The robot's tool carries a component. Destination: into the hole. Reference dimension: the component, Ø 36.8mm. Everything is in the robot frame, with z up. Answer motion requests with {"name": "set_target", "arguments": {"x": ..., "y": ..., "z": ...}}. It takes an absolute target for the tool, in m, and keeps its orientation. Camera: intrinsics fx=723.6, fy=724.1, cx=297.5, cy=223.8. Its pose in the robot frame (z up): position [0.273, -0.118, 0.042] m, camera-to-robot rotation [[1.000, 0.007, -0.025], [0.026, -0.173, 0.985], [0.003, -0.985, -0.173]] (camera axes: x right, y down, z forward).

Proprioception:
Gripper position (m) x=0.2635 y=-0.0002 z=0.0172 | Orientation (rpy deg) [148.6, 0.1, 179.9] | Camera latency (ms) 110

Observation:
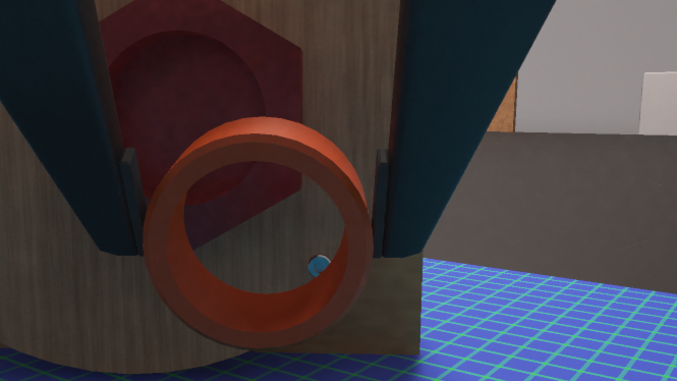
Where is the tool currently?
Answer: x=0.2635 y=-0.0002 z=0.0172
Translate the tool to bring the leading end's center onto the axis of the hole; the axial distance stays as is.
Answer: {"name": "set_target", "arguments": {"x": 0.2430, "y": 0.0001, "z": 0.0338}}
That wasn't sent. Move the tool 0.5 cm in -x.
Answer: {"name": "set_target", "arguments": {"x": 0.2585, "y": -0.0002, "z": 0.0172}}
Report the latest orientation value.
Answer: [148.6, 0.1, 179.9]
